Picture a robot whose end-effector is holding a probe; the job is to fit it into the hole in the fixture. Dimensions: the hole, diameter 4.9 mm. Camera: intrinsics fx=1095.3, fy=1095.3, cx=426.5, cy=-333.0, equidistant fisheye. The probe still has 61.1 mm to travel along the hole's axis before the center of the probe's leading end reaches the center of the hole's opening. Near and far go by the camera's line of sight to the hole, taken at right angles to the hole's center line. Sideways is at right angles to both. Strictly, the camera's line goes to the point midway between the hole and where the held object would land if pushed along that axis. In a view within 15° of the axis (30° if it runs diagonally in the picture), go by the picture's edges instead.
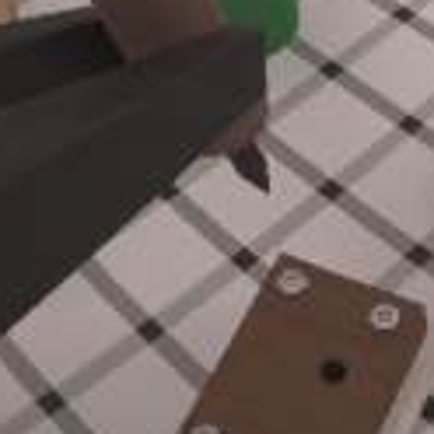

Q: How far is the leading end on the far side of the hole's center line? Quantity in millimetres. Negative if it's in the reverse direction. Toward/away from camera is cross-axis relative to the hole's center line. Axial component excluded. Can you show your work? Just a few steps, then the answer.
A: Leading end at [267, 191], hole at [332, 370]
Gap along the axis ≈ 61.1 mm
Pushed straight in, it lands at [325, 340]
Its miss has a component of 30.9 px away from the camera
Scale that way ≈ 4.91 px/mm
Offset = 30.9 / 4.91 = 6.3 mm
=> +6.3

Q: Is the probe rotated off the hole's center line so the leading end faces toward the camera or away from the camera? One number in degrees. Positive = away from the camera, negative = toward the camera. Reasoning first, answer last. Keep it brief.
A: Leading end at [267, 191]
30 mm back along its center line: [187, 59]
If it were straight, that would be at [225, 74]
The difference has a component of 28.0 px away from the camera
At about 6.63 px/mm, that's 28.0 / 6.63 = 4.2 mm
Its tail end leans asin(4.2 / 30) = 8° that way, so its leading end points toward the camera
=> -8

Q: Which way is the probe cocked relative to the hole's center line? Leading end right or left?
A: right

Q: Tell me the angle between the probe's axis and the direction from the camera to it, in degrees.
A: 38 degrees
